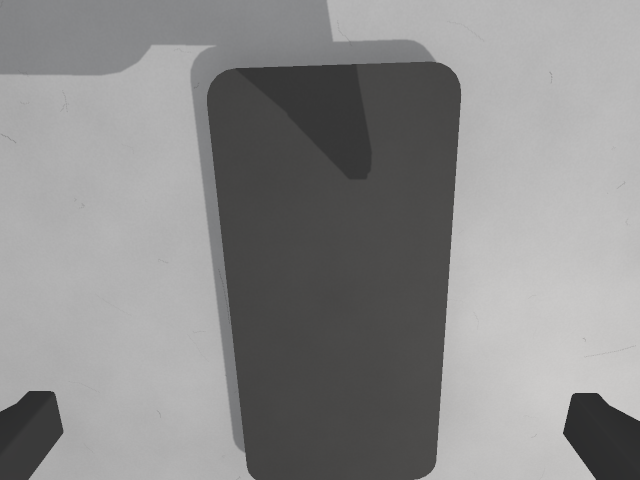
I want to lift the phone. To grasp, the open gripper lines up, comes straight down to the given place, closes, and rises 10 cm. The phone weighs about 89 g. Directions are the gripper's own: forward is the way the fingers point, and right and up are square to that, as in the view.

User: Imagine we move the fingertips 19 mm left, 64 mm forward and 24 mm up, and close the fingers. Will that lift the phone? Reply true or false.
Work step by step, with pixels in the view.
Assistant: Open fingertips: (96, 215) and (416, 218)
Their height above the table: 7 mm
Way in: a finger hits the phone at (417, 233).
Answer: false

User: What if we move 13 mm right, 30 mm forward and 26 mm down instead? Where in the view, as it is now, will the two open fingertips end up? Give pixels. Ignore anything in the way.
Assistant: (180, 413) and (537, 414)
